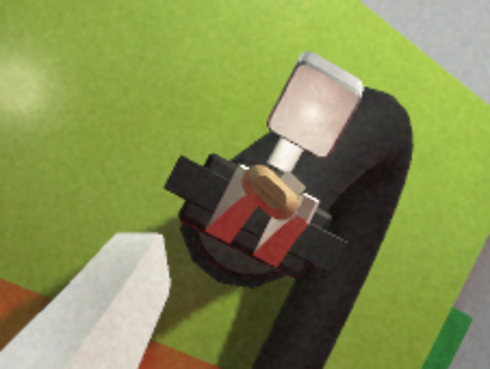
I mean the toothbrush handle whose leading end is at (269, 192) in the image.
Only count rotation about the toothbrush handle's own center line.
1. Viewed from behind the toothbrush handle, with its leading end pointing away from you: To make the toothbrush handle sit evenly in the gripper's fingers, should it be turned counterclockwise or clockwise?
clockwise

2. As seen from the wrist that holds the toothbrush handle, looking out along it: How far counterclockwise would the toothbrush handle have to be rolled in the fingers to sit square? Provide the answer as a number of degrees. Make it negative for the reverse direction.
-16

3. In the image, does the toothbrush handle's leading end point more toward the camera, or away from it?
toward
